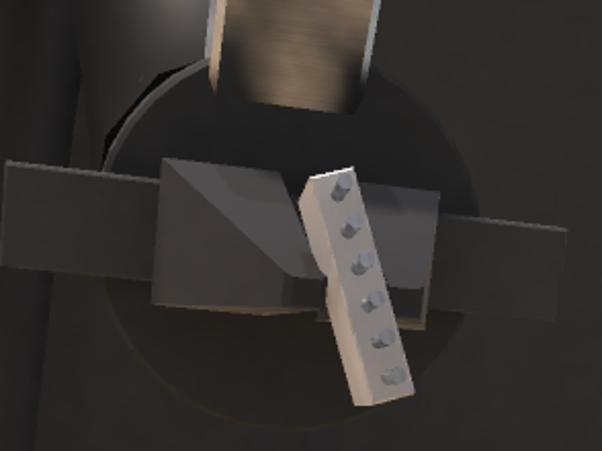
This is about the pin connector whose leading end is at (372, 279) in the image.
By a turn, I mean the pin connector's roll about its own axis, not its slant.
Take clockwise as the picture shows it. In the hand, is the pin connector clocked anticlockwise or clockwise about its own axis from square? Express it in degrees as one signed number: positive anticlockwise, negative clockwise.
20
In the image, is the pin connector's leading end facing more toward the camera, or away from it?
Toward
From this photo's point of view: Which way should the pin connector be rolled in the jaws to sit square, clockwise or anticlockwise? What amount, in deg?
Clockwise, 20°
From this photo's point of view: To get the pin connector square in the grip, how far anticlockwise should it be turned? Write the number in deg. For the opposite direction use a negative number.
-20
